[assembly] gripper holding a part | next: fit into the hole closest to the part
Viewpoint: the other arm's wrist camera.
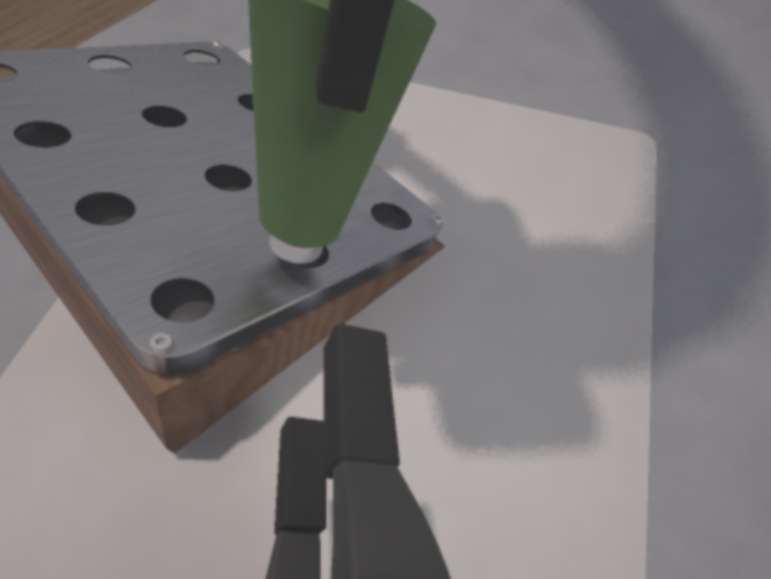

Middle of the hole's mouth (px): (304, 250)
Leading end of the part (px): (295, 246)
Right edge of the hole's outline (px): (329, 256)
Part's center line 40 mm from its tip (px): (318, 128)
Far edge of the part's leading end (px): (298, 232)
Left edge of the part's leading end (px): (270, 240)
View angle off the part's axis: 54.1°
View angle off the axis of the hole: 50.3°
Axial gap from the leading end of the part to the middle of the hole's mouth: 6 mm
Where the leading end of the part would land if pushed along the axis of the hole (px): (292, 260)
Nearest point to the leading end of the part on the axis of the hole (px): (307, 236)

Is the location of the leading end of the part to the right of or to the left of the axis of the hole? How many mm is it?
Left, 3 mm

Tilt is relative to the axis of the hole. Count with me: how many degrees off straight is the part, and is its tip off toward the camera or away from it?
3.6 degrees, toward the camera.

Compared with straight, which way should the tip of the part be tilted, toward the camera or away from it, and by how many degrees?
Away from the camera, 3.6°

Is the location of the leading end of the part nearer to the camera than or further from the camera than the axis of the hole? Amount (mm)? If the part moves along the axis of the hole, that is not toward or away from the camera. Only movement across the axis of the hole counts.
Nearer, 7 mm
